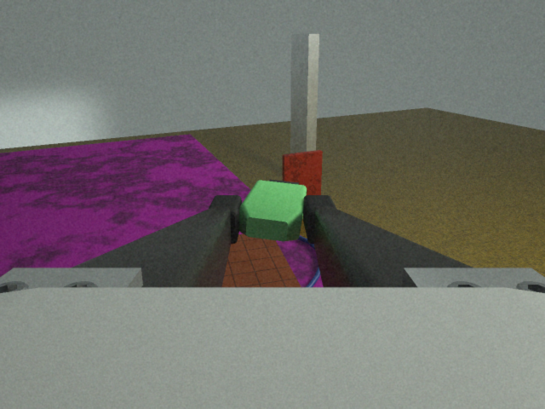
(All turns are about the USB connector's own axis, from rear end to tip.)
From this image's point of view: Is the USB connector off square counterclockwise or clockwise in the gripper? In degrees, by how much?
clockwise, 4.9 deg
